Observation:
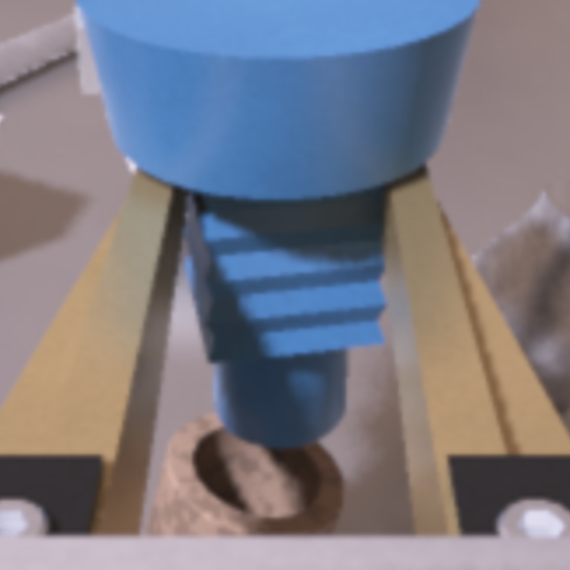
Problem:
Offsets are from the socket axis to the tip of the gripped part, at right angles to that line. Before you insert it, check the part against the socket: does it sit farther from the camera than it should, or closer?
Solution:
Farther
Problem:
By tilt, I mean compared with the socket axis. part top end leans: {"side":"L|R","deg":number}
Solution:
{"side":"L","deg":14}
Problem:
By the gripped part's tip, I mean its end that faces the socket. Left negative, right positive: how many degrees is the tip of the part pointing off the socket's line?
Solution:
14°
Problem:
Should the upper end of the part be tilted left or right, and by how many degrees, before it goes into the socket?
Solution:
Right, 14 degrees
